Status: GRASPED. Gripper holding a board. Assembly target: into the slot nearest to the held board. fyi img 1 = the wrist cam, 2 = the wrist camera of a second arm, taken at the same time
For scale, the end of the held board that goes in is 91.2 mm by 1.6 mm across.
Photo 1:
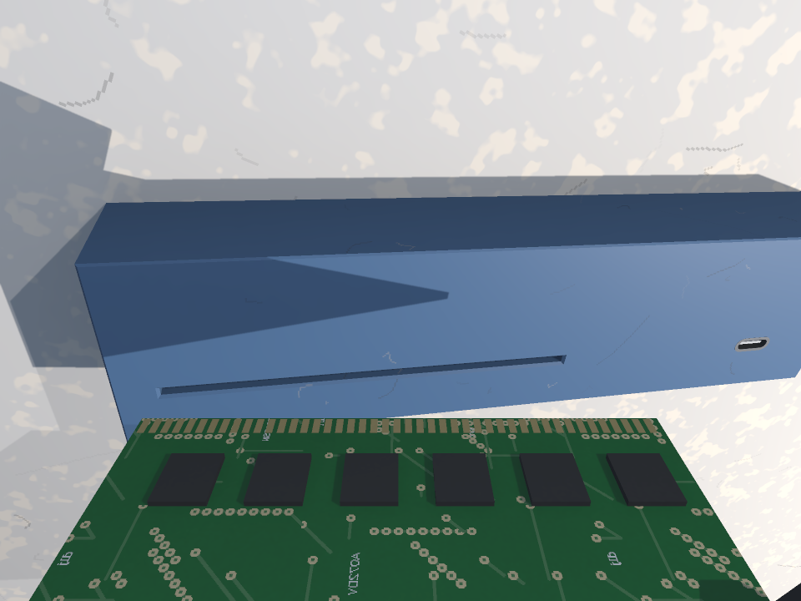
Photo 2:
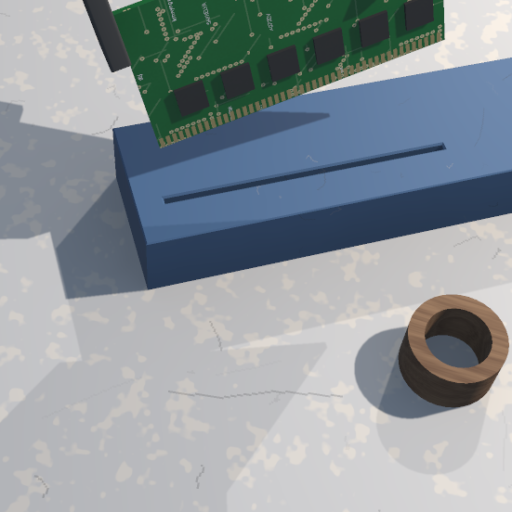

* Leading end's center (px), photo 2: [303, 92]
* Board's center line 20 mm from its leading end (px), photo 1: [399, 511]
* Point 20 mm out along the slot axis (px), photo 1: [393, 443]
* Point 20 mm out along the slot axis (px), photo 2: [314, 130]
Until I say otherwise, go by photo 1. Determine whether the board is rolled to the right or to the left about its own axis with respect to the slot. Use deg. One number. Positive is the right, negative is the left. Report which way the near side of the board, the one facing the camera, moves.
-4
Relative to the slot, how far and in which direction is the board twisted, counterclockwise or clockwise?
It's twisted 4° counterclockwise.
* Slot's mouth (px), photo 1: [376, 375]
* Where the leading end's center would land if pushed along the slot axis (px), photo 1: [376, 336]
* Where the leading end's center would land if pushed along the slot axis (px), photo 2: [295, 145]
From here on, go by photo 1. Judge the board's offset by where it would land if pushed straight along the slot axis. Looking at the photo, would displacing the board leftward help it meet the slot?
Yes
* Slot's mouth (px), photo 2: [307, 172]
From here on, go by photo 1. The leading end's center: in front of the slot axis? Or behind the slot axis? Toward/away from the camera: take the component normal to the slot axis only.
In front
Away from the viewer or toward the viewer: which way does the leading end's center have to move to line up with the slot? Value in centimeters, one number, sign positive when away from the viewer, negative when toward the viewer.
+1.11
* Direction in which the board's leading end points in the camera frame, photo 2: [0.16, 0.57, 0.81]
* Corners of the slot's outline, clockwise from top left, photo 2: [169, 196], [436, 144], [438, 149], [171, 201]
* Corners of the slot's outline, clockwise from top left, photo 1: [169, 389], [556, 357], [554, 363], [170, 395]
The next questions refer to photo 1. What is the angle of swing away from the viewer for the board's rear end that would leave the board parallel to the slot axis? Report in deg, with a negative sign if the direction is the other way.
+9
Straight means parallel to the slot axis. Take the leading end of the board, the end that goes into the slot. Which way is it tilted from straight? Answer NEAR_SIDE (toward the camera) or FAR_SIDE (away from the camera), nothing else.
FAR_SIDE
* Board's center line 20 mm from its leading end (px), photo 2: [293, 41]
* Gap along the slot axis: 2.46 cm
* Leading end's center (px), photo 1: [399, 421]
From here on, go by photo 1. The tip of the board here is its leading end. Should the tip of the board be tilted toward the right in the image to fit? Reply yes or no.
no
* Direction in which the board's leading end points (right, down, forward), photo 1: [0.00, -0.47, 0.88]
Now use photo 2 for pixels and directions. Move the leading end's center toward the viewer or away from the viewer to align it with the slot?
Toward
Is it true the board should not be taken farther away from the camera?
Yes
